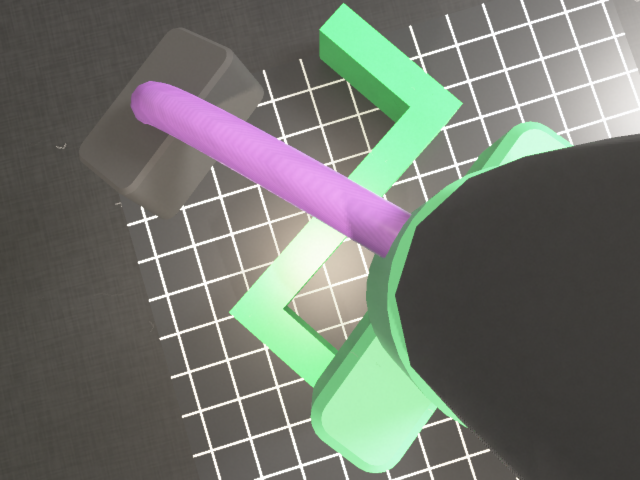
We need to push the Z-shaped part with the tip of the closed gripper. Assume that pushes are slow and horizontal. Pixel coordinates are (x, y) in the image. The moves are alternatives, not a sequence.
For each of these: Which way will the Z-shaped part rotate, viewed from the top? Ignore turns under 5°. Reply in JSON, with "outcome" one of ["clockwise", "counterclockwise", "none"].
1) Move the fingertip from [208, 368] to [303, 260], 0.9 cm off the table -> {"outcome": "none"}
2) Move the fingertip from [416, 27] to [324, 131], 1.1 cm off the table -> {"outcome": "counterclockwise"}
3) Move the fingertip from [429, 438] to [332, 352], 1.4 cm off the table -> {"outcome": "clockwise"}
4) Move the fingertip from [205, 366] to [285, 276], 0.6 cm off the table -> {"outcome": "none"}
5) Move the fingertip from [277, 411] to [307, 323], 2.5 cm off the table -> {"outcome": "none"}
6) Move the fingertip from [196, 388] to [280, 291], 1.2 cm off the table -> {"outcome": "none"}
